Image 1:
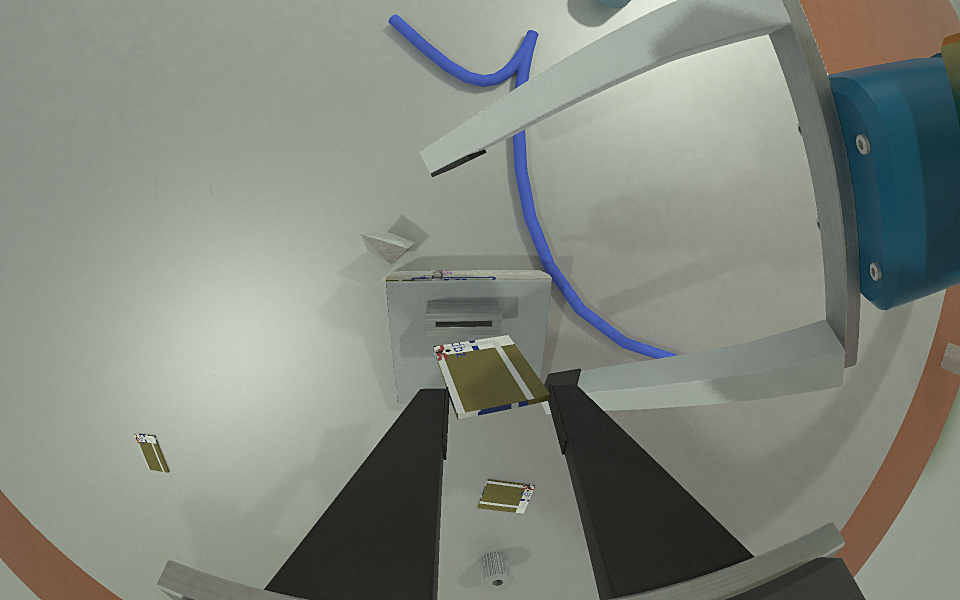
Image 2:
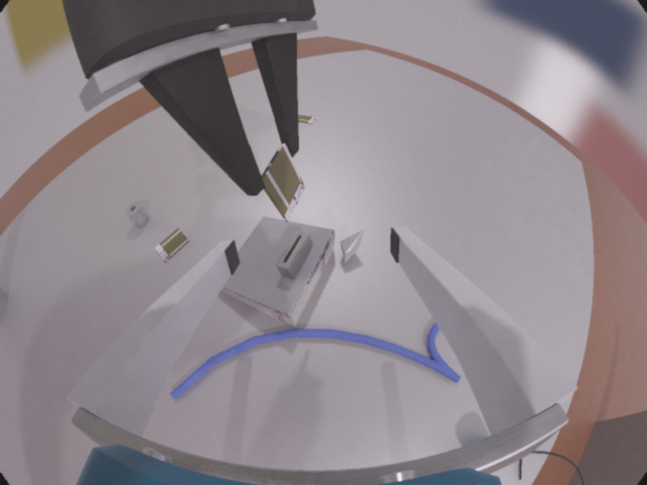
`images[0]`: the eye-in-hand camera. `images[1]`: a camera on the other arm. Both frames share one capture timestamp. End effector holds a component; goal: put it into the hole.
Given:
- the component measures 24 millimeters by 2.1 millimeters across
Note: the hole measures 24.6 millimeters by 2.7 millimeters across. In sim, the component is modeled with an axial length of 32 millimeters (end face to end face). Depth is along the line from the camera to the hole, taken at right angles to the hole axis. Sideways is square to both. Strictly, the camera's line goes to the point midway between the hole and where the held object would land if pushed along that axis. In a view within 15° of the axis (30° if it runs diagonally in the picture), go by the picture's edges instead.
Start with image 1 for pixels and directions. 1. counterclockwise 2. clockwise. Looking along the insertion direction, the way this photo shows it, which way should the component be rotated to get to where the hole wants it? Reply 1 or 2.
2
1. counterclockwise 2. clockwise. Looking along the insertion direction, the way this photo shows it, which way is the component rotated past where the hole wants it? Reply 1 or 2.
1
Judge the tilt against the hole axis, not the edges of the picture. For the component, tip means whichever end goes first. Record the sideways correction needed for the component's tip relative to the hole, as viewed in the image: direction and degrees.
Right, 11°
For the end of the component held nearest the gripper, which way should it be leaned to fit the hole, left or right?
left
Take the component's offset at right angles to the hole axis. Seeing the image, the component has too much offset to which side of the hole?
The right
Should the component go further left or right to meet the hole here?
left
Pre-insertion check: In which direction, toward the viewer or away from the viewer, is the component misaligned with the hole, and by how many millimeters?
Toward the viewer, 17.1 mm
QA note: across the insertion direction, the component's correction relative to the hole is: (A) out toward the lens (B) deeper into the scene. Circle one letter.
B
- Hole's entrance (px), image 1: x=464, y=324
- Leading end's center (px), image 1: x=471, y=343
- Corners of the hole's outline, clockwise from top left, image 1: x=435, y=322, x=492, y=321, x=492, y=326, x=435, y=327
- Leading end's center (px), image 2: x=296, y=203
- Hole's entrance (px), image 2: x=292, y=248
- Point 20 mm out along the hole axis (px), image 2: x=283, y=228
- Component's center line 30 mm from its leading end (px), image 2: x=273, y=164
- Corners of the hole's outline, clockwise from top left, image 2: x=298, y=234, x=301, y=235, x=285, y=262, x=282, y=261
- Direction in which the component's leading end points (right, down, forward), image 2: [0.26, 0.48, 0.84]
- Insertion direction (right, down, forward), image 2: [0.19, 0.63, 0.75]
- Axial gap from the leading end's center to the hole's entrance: 44.7 mm
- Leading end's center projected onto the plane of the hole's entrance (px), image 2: x=314, y=253
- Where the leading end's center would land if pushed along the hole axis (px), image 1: x=464, y=287
